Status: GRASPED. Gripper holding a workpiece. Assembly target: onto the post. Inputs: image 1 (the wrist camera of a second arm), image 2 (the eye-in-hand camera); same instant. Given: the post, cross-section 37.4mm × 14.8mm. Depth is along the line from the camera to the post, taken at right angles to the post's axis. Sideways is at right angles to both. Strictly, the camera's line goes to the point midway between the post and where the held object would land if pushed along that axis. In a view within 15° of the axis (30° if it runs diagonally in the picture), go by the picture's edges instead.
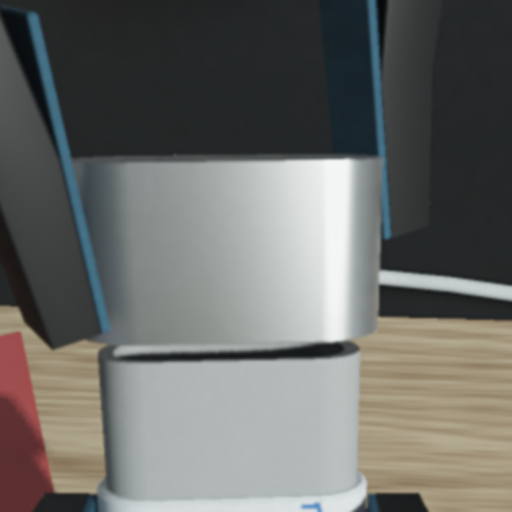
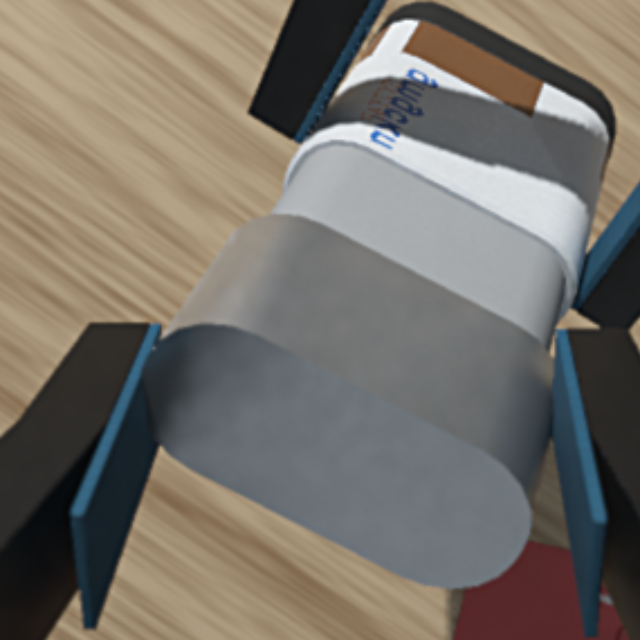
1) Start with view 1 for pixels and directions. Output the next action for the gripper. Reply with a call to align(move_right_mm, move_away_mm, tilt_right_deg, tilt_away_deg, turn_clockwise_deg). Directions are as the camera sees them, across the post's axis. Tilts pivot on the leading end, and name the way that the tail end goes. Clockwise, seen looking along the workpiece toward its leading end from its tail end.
align(0.0, -0.2, 0, 0, 0)

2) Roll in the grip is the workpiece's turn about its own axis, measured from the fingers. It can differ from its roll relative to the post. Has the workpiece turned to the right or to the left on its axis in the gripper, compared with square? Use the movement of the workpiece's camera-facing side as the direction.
Left
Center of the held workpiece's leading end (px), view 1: (228, 329)
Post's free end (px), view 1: (229, 349)
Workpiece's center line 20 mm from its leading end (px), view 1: (225, 183)
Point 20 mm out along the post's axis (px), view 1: (226, 204)
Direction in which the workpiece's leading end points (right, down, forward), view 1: [0.01, 0.94, 0.35]
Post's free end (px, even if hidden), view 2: (391, 323)
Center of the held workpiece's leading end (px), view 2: (386, 337)
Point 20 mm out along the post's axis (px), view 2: (347, 424)
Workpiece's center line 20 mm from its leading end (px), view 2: (340, 441)
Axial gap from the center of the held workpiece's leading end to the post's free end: 2.8 mm
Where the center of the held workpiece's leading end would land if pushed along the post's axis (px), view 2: (391, 324)
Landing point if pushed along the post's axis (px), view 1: (229, 349)
